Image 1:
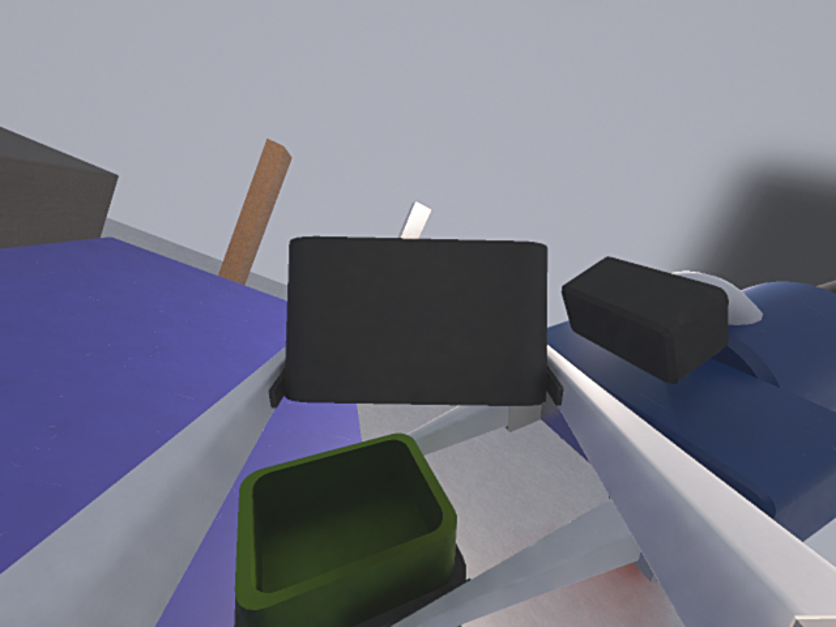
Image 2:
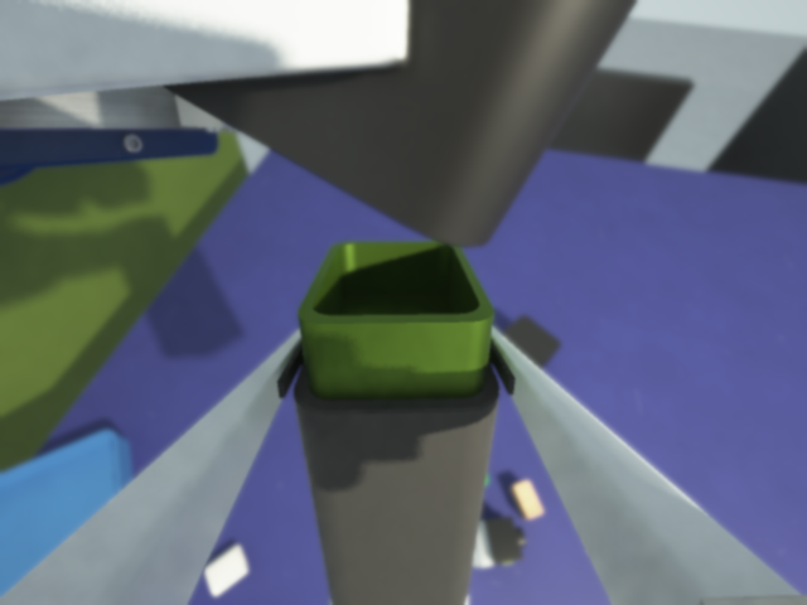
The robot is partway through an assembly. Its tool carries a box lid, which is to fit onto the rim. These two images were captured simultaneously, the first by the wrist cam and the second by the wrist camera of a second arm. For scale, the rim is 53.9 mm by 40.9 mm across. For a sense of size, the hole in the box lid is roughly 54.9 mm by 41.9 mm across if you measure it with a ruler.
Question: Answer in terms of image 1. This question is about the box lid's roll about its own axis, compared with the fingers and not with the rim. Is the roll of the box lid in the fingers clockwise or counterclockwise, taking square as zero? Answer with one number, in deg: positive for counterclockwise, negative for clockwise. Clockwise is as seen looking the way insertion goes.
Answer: +1

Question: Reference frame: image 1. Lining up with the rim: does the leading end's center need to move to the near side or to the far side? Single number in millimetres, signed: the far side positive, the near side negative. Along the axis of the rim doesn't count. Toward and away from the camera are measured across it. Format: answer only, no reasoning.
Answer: -5.0

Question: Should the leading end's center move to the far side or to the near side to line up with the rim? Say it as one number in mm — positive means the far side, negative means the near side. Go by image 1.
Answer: -5.0

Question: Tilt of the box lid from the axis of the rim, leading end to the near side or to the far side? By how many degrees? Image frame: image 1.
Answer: Near side, 24 deg

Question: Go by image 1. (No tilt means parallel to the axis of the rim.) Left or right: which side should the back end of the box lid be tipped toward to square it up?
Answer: Left

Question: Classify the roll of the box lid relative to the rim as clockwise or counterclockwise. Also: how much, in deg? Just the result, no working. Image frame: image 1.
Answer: Clockwise, 22 deg

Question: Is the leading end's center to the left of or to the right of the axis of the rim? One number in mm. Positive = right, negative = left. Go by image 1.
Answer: +20.2
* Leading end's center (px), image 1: (415, 387)
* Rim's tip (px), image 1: (344, 499)
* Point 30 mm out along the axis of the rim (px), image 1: (336, 409)
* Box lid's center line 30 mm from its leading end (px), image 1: (417, 273)
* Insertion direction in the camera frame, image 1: [-0.01, 0.93, 0.38]
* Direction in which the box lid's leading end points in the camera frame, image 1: [-0.02, 1.00, -0.04]
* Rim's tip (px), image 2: (395, 271)
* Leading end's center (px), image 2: (391, 140)
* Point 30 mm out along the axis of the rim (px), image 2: (394, 145)
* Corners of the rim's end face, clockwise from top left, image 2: (333, 241), (457, 240), (501, 321), (290, 324)
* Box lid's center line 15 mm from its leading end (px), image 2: (428, 38)
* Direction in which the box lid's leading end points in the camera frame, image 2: [-0.38, 0.74, 0.55]
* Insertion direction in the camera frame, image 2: [0.00, 0.89, 0.45]
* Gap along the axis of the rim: 31.9 mm
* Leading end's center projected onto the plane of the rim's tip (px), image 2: (393, 308)
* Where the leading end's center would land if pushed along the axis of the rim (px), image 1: (414, 478)
